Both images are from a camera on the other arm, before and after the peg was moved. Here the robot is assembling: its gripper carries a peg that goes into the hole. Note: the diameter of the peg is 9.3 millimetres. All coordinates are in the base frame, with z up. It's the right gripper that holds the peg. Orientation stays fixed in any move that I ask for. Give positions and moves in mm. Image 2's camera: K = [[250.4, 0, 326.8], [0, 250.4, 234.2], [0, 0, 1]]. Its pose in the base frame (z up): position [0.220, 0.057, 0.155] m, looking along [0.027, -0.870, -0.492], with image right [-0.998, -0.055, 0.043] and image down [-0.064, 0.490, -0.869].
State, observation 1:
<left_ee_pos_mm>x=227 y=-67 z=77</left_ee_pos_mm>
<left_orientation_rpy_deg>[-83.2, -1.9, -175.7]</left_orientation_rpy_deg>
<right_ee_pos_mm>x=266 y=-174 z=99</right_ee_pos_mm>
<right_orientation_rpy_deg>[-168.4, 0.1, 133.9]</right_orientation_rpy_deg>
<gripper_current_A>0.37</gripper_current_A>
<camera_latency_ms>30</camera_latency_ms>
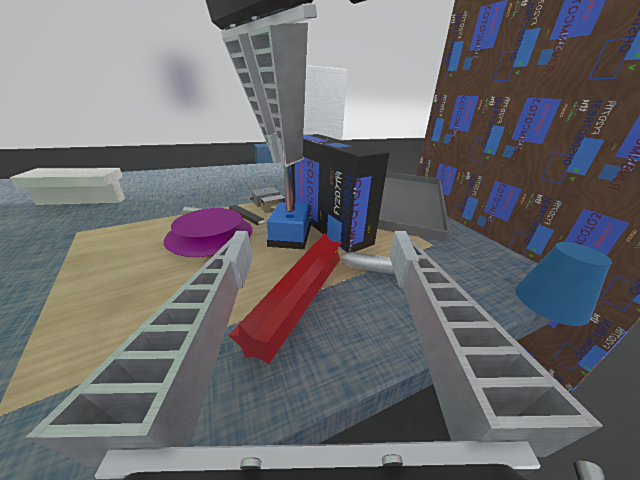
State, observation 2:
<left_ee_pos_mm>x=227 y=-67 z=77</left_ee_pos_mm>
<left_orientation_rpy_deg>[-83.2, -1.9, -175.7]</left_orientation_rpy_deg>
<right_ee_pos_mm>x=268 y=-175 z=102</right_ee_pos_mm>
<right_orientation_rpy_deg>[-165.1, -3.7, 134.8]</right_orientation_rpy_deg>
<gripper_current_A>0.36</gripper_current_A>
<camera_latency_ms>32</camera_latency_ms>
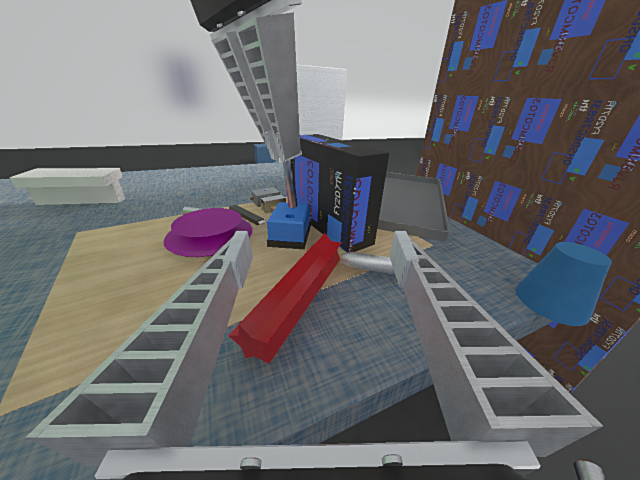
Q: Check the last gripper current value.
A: 0.36 A
